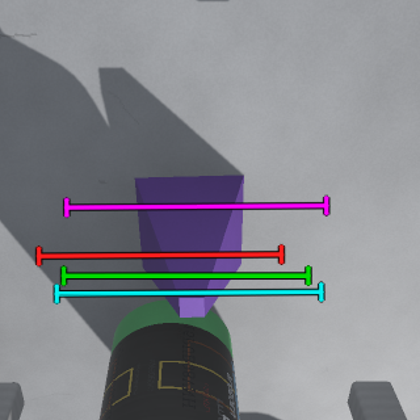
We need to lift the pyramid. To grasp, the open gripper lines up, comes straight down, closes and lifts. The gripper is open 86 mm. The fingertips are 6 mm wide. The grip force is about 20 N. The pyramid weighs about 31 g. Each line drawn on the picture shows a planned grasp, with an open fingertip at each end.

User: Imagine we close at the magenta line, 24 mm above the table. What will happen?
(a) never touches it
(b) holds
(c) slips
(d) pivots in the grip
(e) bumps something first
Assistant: a
